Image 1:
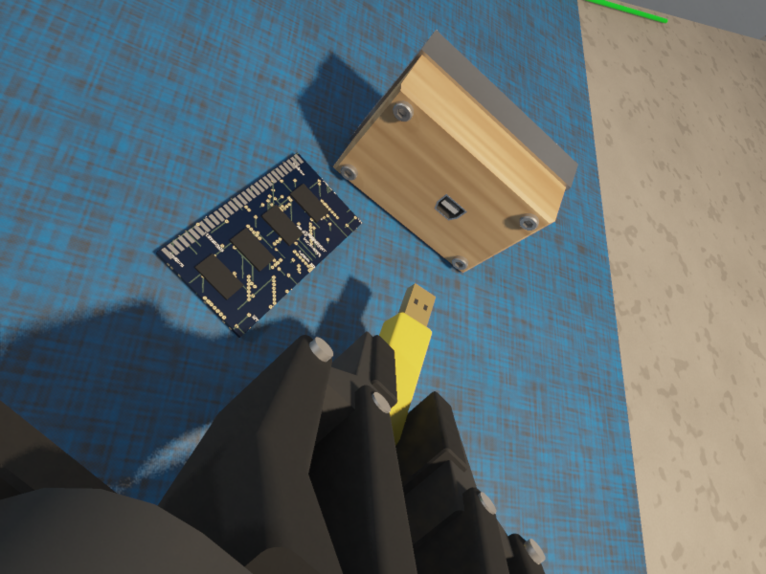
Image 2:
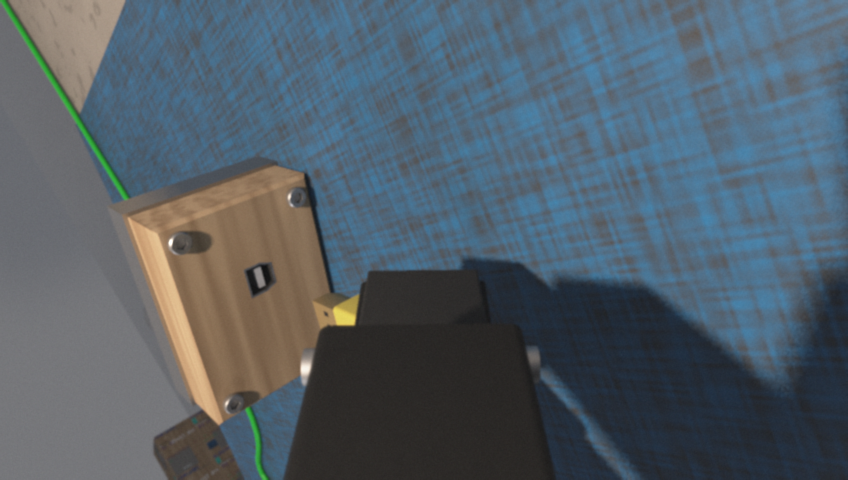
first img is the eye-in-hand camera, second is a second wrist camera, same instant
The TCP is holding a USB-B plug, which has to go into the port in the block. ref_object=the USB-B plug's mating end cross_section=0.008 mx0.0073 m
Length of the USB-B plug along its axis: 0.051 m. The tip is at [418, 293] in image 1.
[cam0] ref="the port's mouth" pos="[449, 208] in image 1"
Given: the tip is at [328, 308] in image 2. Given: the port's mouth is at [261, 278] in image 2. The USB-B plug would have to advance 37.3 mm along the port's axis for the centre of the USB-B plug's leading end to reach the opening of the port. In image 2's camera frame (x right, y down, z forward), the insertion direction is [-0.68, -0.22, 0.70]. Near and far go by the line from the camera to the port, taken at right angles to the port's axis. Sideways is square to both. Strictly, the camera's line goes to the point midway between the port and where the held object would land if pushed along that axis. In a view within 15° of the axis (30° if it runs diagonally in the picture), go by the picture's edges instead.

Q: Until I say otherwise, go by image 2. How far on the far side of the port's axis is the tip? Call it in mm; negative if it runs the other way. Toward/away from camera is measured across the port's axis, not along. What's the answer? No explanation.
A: -3

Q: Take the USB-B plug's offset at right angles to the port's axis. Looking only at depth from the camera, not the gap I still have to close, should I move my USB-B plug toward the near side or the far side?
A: Toward the far side.

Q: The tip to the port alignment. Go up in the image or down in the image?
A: Down

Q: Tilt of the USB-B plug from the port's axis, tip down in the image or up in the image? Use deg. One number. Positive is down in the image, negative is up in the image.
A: 2

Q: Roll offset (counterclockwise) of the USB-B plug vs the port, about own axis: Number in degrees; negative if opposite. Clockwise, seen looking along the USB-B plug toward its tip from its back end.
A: 0

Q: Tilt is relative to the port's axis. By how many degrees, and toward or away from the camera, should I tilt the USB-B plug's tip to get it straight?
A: 6 degrees, toward the camera.

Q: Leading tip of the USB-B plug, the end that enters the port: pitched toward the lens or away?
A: Away

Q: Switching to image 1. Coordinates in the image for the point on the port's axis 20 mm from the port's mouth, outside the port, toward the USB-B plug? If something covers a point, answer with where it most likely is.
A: [428, 249]

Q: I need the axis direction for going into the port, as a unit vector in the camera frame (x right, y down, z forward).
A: [0.39, -0.74, 0.55]

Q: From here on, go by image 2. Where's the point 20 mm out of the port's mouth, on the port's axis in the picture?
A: [297, 297]

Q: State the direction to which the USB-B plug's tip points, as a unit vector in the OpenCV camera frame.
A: [-0.64, -0.15, 0.75]

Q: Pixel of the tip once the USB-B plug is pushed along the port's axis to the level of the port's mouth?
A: [255, 270]

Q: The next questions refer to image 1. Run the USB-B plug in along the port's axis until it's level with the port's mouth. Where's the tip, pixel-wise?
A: [457, 213]

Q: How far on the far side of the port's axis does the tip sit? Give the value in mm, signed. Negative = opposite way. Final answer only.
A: 0

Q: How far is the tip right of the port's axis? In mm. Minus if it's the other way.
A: 3

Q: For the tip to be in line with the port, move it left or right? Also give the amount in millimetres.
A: 3 mm left
